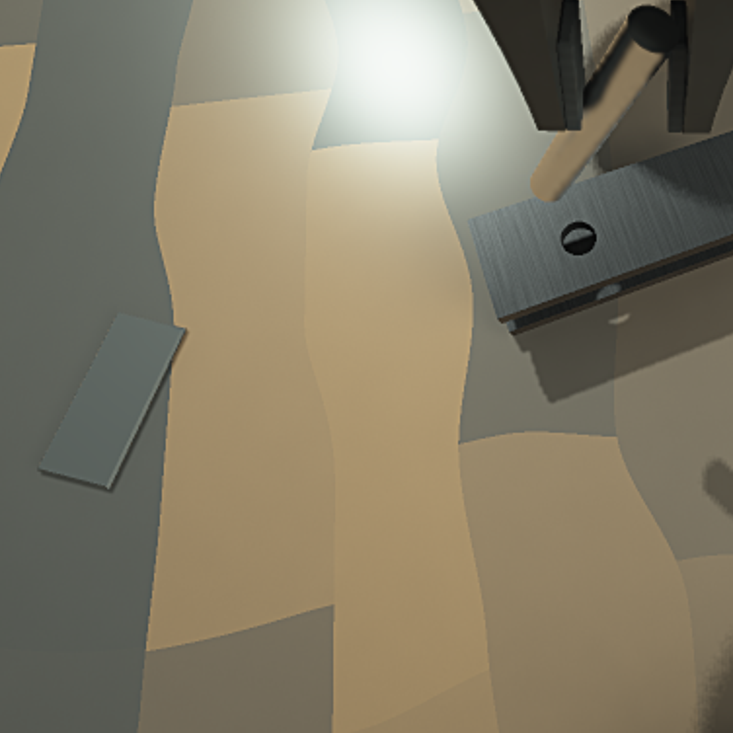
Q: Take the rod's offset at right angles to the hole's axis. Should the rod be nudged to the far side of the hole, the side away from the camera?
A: Yes
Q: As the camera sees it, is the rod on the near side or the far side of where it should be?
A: the near side
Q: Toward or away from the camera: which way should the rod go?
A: Away from the camera
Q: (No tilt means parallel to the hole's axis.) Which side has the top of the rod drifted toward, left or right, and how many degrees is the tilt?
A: Right, 21°
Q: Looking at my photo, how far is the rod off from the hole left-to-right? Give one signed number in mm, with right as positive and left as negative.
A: -2.9 mm
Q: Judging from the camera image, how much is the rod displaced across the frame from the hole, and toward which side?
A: 2.9 mm toward the left
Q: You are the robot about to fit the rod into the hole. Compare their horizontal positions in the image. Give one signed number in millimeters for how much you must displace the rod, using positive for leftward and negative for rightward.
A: -2.9 mm
